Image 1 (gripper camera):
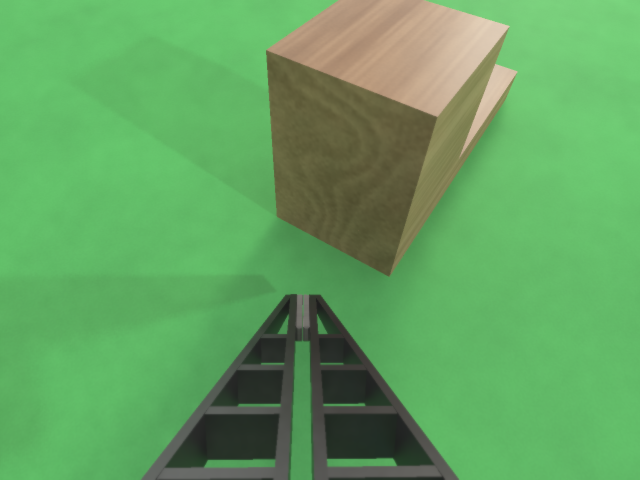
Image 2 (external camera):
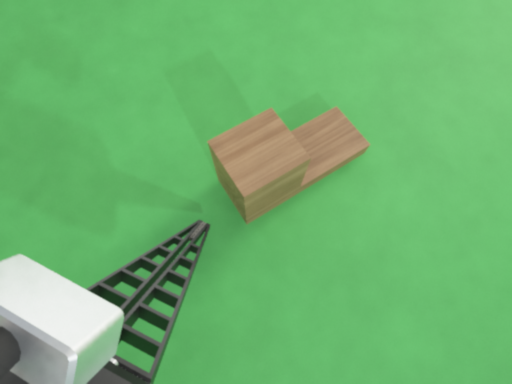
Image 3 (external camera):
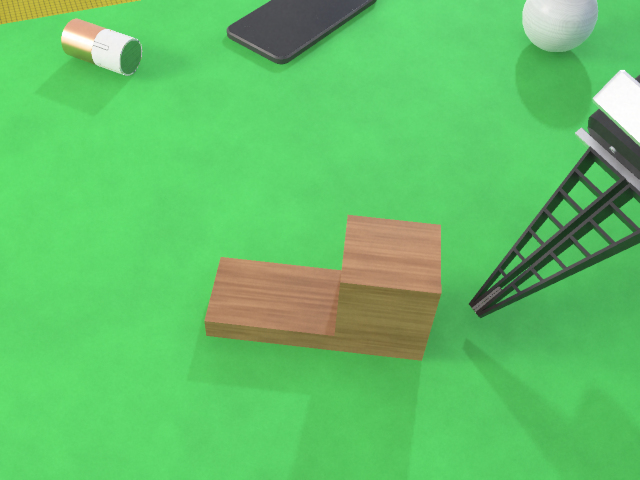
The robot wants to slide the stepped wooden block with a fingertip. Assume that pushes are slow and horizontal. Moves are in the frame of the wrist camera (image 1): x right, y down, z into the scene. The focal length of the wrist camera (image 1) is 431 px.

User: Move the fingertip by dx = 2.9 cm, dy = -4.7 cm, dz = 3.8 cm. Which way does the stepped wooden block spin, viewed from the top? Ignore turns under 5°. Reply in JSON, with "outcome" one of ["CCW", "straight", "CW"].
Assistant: {"outcome": "straight"}

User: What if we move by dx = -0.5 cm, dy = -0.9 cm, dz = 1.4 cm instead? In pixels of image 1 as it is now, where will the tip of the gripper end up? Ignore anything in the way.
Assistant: (291, 270)

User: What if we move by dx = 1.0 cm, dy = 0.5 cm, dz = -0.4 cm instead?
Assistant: (333, 317)
